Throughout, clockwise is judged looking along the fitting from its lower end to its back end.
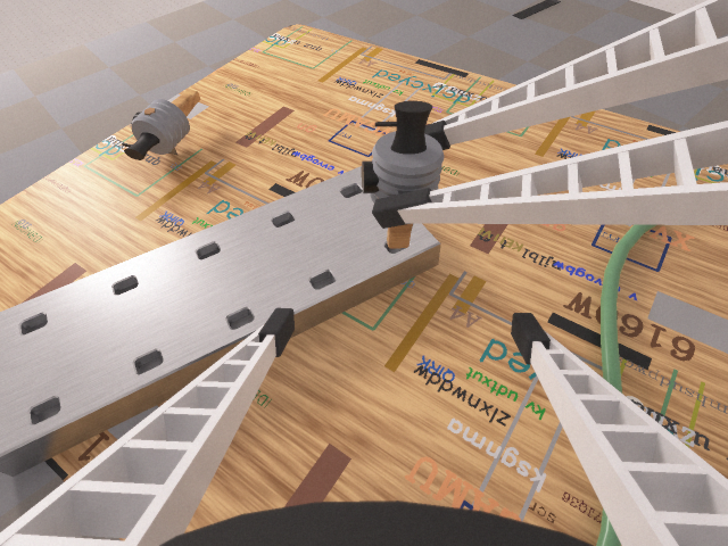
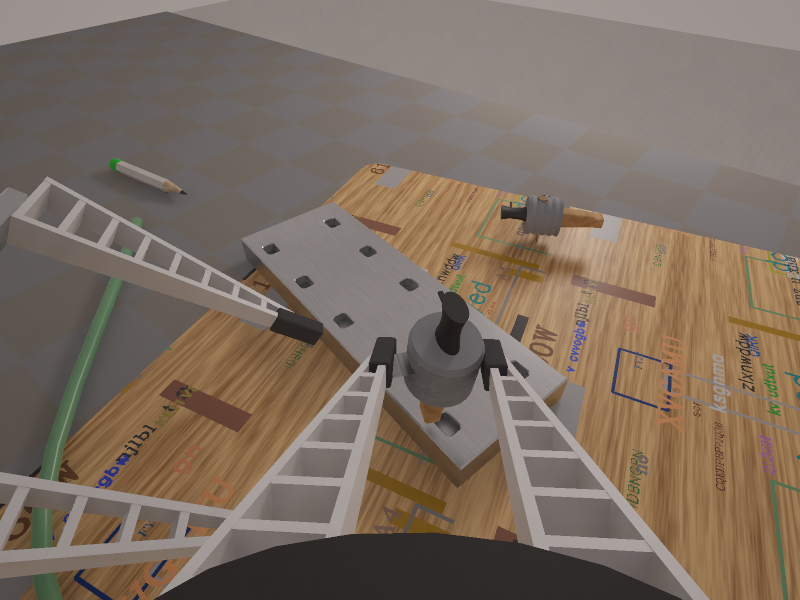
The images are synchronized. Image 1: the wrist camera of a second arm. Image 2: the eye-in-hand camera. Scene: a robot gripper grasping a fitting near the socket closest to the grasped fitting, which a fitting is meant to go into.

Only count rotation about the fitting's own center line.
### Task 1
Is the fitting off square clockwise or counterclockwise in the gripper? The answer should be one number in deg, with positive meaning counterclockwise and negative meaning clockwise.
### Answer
-18
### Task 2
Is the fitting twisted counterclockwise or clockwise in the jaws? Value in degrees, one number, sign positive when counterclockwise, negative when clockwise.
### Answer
-18
